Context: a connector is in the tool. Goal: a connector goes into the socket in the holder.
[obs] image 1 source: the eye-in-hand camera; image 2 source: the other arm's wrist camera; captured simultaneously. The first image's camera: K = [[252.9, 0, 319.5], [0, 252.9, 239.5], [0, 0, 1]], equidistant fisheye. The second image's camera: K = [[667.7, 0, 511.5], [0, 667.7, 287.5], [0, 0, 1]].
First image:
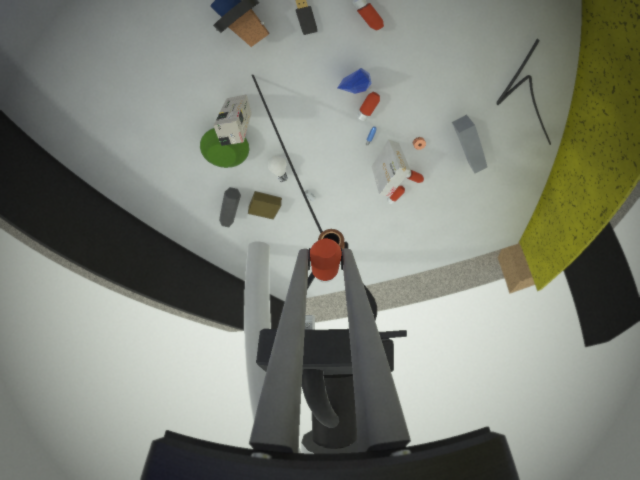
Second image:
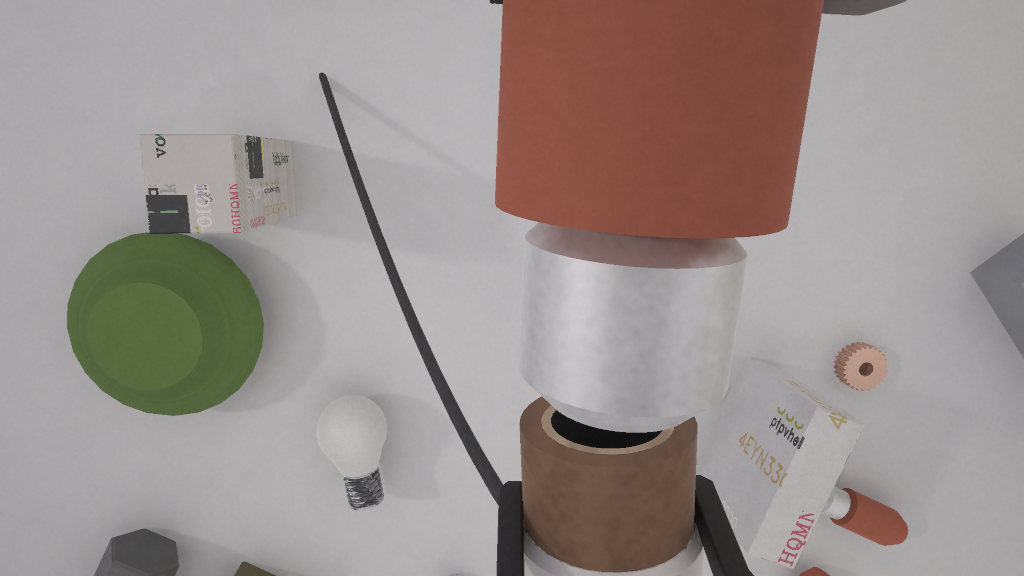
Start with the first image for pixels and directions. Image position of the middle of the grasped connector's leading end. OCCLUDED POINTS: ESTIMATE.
[324, 274]

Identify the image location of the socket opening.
[331, 240]

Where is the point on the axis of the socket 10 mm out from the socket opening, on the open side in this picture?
[330, 235]

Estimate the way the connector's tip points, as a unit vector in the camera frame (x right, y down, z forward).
[0.01, 0.44, 0.90]

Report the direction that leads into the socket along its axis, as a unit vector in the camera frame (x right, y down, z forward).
[0.09, 0.43, 0.90]

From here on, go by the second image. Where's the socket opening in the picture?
[607, 420]

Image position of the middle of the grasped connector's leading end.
[618, 398]

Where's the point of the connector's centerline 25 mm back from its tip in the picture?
[653, 37]

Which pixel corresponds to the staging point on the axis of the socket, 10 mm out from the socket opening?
[606, 352]

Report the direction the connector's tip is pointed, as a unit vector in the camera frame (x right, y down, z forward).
[-0.05, 0.96, 0.27]

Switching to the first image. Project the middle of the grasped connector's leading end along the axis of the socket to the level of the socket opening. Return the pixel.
[326, 282]

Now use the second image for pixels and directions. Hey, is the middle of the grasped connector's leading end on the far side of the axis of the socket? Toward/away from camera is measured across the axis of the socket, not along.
no

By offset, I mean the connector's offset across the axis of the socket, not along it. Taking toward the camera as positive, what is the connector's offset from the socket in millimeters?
38.5 mm

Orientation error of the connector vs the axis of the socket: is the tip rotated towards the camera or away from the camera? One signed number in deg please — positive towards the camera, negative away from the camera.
1

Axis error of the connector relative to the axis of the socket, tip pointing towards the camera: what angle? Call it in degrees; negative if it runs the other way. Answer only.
1

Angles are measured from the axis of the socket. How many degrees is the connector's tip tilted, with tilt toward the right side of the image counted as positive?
-5°

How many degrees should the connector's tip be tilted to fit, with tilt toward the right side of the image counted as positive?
5°

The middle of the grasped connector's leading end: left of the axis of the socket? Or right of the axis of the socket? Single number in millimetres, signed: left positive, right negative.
-1.0

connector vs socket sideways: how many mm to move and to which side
1.0 mm, left

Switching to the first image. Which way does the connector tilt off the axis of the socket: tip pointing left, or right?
left

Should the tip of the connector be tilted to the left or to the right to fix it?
The tip should be tilted to the right.

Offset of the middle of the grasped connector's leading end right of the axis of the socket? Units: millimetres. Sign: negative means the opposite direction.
-9.6

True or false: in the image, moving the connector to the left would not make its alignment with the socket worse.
False
